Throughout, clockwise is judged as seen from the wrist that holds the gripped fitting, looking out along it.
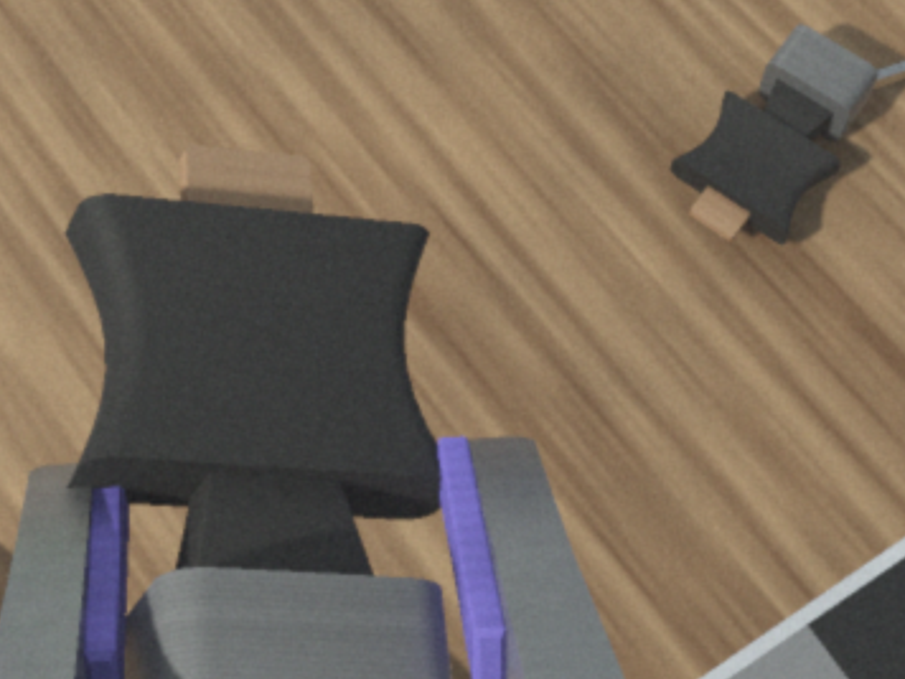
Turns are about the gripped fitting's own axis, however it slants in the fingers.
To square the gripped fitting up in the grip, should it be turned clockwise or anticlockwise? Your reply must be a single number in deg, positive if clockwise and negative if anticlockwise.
-19
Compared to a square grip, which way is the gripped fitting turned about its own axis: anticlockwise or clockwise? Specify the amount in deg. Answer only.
clockwise, 19°
